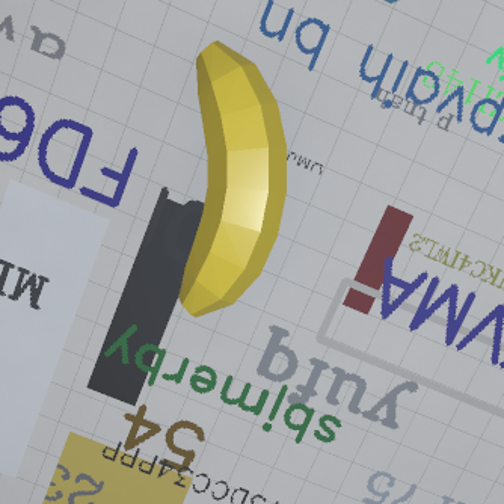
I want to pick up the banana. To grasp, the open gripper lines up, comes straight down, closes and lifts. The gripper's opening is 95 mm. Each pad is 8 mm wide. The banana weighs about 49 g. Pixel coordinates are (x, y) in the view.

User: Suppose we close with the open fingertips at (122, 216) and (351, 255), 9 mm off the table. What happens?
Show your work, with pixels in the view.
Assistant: Way in: clear.
The fingers overlap it by 18 mm from their tips.
Width at the pads: 31 mm
Once gripped, the pads press on it about 5° from head-on.
Weight: about 49 g
Center of mass: (235, 188), 19 mm horizontally from the middle of where it's gripped
The pads can hold that.
Answer: It's held firmly, and lifts cleanly.
